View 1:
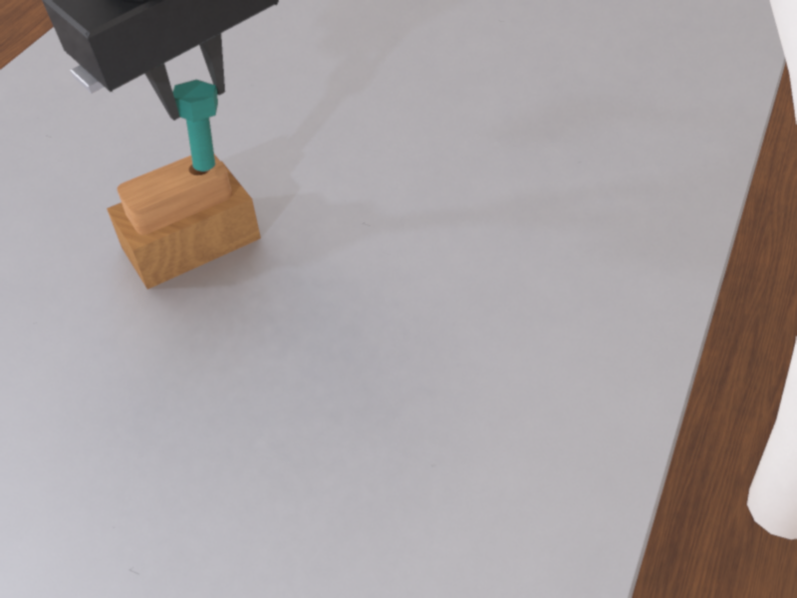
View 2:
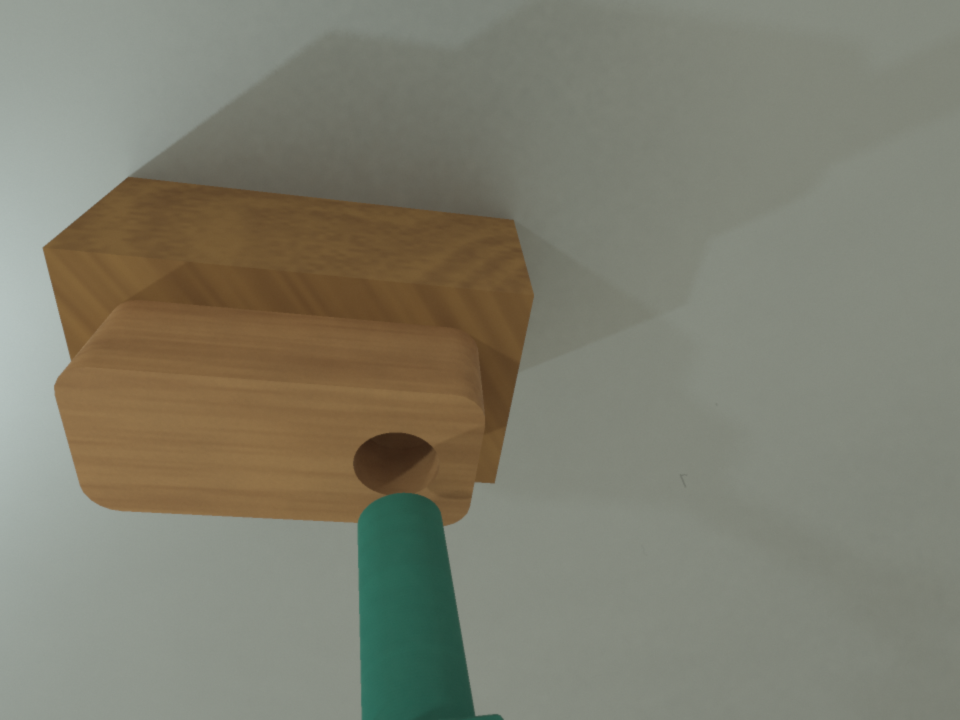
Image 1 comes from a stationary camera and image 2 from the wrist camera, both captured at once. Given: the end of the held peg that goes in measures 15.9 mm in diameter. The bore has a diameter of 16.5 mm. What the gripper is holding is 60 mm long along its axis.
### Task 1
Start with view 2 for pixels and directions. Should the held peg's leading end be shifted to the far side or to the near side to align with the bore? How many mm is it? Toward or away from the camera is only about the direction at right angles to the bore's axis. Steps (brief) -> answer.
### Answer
View 2: tip at (399, 520), bore at (396, 465)
View 1: tip at (204, 165), bore at (200, 168)
Let g be the gap along the axis, d the offset away from view 2's camera, and s the offset to the right in view 2
s ≈ 1.2 mm
In view 2 it looks 10.2 mm out along the axis: 0.69 g + 0.73 d - 0.01 s = 10.2
In view 1 it looks 1.1 mm out along the axis: 0.79 g - 0.59 d + 0.17 s = 1.1
Solving: g = 6.8 mm, d = 7.6 mm
Answer: Near side, 7.6 mm

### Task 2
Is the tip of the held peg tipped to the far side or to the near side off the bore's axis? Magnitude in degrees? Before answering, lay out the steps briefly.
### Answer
Tip at (399, 520)
30 mm back along its center line: (413, 666)
If it were straight, that would be at (391, 671)
The difference has a component of 3.5 px to the near side
At about 3.73 px/mm, that's 3.5 / 3.73 = 0.9 mm
Its back end leans asin(0.9 / 30) = 2° that way, so its tip points to the far side
Answer: Far side, 2°

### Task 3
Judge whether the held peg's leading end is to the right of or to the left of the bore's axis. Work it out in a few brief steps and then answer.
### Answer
Tip at (399, 520), bore at (396, 465)
Gap along the axis ≈ 6.8 mm
Pushed straight in, it lands at (401, 493)
Its miss has a component of 6.4 px right
Scale that way ≈ 5.16 px/mm
Offset = 6.4 / 5.16 = 1.2 mm
Answer: Right

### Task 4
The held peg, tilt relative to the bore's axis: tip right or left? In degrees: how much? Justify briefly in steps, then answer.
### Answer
Tip at (399, 520)
30 mm back along its center line: (413, 666)
If it were straight, that would be at (391, 671)
The difference has a component of 22.2 px right
At about 6.64 px/mm, that's 22.2 / 6.64 = 3.3 mm
Its back end leans asin(3.3 / 30) = 6° that way, so its tip points left
Answer: Left, 6°

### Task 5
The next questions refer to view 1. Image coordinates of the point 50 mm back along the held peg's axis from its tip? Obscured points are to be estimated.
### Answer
(195, 103)

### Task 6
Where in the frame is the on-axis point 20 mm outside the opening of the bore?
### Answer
(194, 146)

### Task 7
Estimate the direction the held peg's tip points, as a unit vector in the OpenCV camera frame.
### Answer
[-0.03, 0.73, 0.68]

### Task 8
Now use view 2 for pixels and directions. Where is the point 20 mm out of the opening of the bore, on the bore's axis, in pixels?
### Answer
(390, 548)

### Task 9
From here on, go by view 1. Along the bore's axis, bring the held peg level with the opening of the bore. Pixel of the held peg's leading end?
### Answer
(206, 173)

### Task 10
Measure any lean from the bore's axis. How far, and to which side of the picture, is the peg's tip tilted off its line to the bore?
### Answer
6° to the left

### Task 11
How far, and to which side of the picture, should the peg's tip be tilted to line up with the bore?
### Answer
6° to the right

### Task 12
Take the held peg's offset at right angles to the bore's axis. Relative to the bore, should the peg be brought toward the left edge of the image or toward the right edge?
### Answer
It should be brought toward the left edge.

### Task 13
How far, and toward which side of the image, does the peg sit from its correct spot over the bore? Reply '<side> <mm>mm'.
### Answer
right 3.3mm
